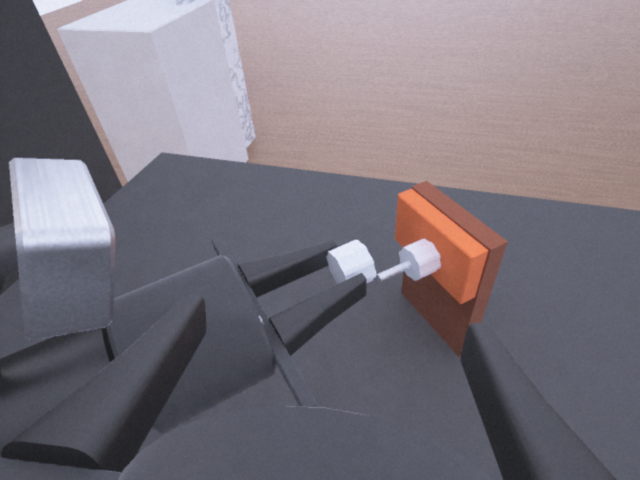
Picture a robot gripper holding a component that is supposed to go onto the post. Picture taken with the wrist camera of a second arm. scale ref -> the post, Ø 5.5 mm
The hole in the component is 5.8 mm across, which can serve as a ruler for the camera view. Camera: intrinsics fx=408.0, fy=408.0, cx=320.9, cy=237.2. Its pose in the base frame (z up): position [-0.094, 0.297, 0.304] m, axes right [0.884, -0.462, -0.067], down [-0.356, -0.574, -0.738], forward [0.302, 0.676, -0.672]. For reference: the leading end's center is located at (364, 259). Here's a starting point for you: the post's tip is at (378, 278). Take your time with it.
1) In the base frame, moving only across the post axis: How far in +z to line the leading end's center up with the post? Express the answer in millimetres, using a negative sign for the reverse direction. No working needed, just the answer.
-44.0
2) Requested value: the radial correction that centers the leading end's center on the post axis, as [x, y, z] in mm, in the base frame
[0.0, 16.7, -44.0]
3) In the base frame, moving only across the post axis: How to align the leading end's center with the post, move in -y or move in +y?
+y
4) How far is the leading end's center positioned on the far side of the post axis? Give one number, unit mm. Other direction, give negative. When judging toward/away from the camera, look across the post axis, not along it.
-44.9
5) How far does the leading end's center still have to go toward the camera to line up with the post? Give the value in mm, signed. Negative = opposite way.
-44.9
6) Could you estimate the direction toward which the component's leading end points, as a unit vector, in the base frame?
[1.00, -0.02, 0.05]
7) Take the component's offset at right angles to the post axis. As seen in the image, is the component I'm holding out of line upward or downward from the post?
upward
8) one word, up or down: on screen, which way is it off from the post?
up
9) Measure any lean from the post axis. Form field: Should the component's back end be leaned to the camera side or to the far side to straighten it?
The back end should be leaned 3° to the camera side.
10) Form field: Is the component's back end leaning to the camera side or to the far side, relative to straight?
The back end leans 3° to the far side.
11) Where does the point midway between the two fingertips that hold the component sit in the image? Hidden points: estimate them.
(349, 266)
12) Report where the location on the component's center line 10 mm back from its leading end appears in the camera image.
(349, 266)
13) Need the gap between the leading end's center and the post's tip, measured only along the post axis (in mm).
21.5
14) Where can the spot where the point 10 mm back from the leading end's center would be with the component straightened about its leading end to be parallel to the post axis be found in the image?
(349, 266)
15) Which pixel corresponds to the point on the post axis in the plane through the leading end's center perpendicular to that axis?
(351, 290)
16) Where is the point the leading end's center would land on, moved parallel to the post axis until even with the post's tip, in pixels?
(396, 246)
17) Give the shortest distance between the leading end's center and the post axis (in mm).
47.0
